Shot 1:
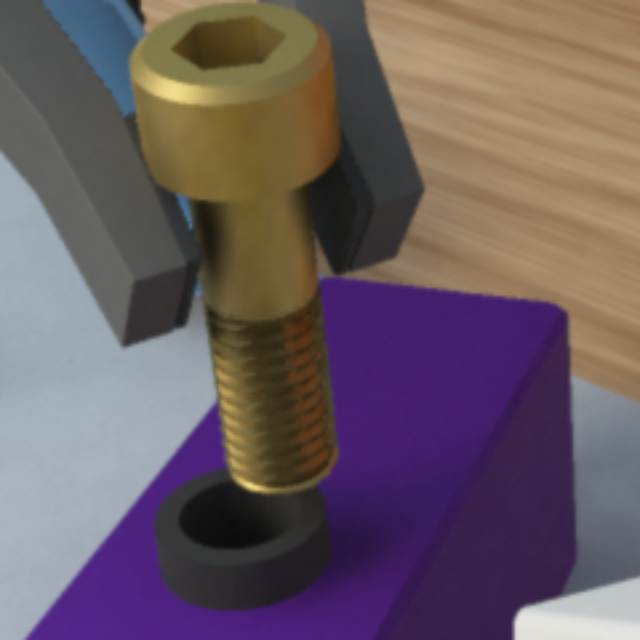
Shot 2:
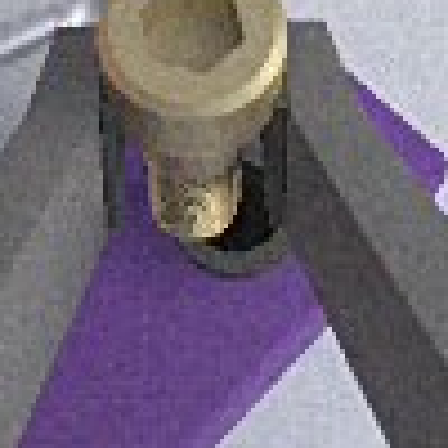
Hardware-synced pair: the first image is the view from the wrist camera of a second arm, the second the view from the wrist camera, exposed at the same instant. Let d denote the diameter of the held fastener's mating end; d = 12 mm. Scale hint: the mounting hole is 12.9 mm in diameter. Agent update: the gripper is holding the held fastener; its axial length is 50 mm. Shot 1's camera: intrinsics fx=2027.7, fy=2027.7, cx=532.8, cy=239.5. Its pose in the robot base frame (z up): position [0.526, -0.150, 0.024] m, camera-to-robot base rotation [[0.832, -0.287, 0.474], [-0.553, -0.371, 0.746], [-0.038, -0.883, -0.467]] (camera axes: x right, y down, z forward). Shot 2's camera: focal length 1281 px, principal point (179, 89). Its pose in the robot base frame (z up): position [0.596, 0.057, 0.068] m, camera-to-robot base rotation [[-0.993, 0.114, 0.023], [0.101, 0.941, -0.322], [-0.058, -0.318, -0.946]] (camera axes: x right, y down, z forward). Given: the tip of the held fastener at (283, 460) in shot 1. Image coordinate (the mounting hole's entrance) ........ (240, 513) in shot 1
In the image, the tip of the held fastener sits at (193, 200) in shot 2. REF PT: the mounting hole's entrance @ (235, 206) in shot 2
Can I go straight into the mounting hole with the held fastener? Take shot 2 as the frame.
Not yet. Swing the held fastener's back end 3° left and 6° down in the image, pivoting on its bottom. Shift the held fastener 5.4 mm right. Then push it straight in.
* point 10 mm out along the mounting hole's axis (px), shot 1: (229, 433)
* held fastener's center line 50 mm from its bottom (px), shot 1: (229, 44)
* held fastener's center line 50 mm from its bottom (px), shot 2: (191, 26)
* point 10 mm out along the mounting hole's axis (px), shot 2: (234, 187)
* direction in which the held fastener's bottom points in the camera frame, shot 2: [0.01, 0.41, 0.91]
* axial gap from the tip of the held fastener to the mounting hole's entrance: 4.6 mm
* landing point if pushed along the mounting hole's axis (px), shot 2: (195, 208)
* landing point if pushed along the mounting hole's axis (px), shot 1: (287, 496)
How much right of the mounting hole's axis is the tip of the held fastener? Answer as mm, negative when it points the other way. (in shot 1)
5.1
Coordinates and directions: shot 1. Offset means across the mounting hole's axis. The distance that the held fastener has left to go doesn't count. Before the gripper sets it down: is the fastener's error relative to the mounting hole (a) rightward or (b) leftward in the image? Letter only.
a
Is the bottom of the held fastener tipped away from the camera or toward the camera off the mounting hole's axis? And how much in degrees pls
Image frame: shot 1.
away, 6°
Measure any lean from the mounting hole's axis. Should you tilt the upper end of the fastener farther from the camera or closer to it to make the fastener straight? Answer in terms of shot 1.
farther
